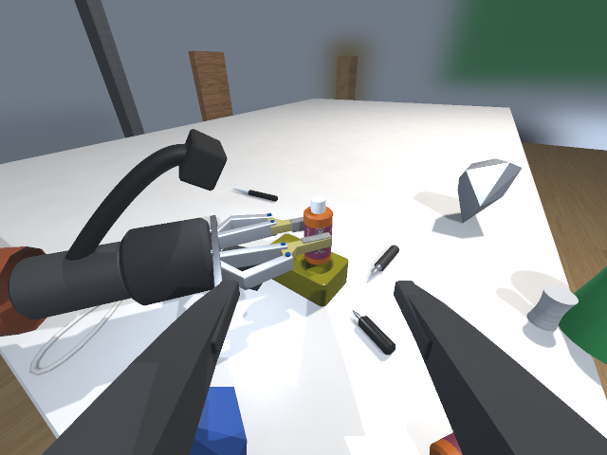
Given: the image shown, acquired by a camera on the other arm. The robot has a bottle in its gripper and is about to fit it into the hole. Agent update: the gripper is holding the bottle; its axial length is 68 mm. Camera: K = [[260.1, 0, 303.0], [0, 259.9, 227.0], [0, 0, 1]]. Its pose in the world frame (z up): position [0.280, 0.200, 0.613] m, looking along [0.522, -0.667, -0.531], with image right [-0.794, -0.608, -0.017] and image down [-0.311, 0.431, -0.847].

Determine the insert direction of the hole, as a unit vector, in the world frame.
[0.00, 0.00, -1.00]

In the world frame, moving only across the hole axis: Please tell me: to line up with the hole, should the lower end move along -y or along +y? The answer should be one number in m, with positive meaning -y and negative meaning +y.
-0.0004

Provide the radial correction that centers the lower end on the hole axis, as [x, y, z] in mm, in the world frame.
[0.2, 0.4, 0.0]

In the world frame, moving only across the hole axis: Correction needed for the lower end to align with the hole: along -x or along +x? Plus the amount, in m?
0.0002 m +x

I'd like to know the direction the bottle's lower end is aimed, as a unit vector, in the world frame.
[0.00, 0.00, -1.00]
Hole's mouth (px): (317, 262)
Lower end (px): (317, 257)
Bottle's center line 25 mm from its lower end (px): (317, 238)
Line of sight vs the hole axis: 50 degrees
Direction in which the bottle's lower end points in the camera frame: [0.02, 0.85, 0.53]
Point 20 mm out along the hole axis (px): (317, 247)
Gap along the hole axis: 0.0064 m
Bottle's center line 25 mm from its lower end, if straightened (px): (317, 238)
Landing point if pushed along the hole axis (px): (317, 262)
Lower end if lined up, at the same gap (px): (317, 257)
